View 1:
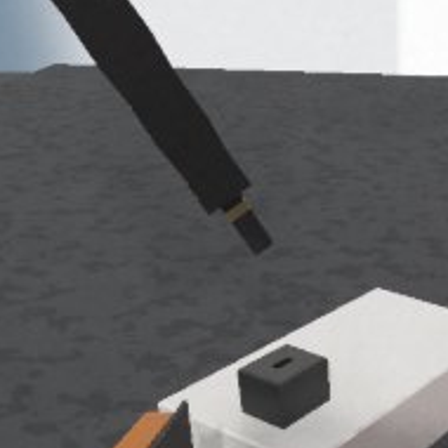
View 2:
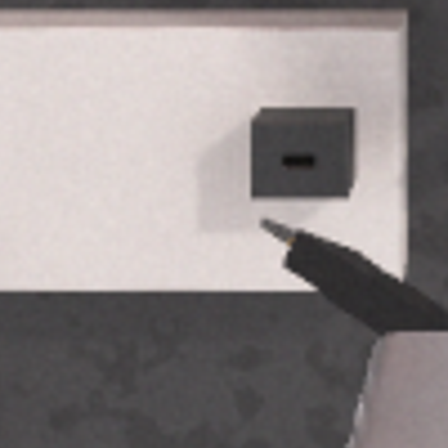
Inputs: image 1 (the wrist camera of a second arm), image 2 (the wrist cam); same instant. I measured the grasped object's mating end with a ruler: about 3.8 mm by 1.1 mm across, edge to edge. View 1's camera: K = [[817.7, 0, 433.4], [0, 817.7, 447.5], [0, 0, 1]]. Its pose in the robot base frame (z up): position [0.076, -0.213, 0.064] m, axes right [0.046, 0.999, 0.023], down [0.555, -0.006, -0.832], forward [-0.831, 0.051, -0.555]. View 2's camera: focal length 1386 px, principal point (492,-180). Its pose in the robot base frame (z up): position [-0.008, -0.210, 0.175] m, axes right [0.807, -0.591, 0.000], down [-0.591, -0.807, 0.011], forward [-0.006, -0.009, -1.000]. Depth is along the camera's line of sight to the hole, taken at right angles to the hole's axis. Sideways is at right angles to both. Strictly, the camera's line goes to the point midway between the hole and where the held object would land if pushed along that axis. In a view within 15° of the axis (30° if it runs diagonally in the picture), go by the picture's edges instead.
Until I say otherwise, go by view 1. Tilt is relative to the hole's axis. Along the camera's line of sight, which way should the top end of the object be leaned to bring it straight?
Away from the camera
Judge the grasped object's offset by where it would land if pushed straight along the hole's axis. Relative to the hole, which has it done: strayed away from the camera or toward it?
away
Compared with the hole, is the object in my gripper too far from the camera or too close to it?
It's too far from the camera.
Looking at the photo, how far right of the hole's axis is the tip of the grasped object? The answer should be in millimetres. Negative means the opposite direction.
-1
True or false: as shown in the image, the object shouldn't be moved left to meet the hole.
True
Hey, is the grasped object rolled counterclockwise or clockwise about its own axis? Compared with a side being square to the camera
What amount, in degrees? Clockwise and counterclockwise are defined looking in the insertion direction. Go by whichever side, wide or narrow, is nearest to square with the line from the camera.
Hard to tell from this view: somewhere between 15 degrees clockwise and 33 degrees counterclockwise. A closer look or another angle would help.
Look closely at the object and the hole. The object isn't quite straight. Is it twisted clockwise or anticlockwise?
clockwise
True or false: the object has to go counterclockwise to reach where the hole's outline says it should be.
True.
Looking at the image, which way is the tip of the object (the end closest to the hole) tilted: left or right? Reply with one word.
right
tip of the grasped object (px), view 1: (263,248)
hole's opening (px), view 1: (282,362)
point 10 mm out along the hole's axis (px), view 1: (278,310)
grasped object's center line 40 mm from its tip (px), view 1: (114,34)
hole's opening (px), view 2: (298,161)
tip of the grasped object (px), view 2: (273,225)
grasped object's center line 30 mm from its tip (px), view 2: (397,310)
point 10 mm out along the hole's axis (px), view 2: (287,182)
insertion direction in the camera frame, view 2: [0.00, -0.01, 1.00]
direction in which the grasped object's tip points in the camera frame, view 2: [-0.54, -0.03, 0.84]
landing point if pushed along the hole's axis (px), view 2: (298,178)
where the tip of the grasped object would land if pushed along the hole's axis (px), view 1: (274,359)
